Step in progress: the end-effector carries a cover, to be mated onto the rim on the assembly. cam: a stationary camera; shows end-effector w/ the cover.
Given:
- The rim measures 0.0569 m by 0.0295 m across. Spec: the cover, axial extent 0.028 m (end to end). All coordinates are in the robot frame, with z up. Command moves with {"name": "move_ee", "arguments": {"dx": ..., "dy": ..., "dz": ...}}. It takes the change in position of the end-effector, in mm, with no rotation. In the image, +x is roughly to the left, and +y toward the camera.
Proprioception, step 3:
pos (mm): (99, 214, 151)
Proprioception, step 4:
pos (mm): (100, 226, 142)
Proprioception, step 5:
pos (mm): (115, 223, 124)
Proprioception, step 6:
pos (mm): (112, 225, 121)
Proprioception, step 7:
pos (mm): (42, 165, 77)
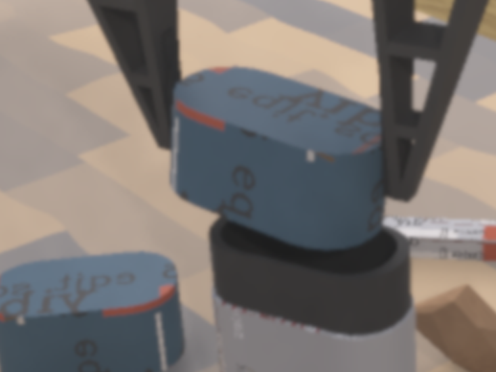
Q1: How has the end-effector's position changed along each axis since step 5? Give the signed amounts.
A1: (-73, -58, -47)

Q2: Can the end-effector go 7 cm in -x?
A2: {"name": "move_ee", "arguments": {"dx": -70, "dy": 0, "dz": 0}}

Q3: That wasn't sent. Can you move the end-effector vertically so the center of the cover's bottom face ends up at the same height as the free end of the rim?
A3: {"name": "move_ee", "arguments": {"dx": 0, "dy": 0, "dz": -6}}
